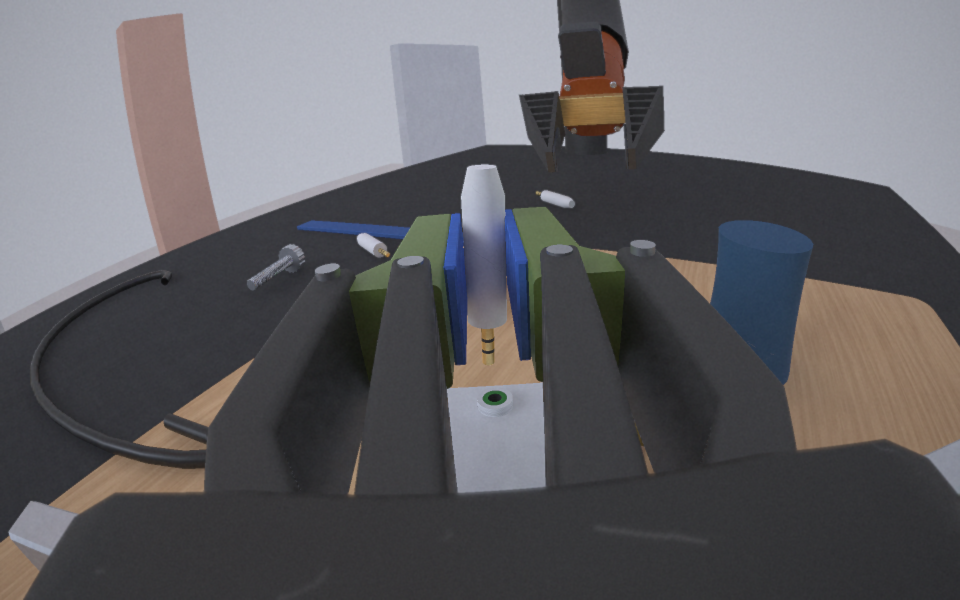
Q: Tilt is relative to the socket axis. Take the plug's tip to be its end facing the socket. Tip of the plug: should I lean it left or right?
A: Right.
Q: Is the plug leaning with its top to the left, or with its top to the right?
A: Top to the right
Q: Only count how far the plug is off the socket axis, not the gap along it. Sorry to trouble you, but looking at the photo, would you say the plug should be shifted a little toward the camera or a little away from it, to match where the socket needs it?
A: away
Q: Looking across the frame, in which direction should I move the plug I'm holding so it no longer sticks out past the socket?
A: To the right.
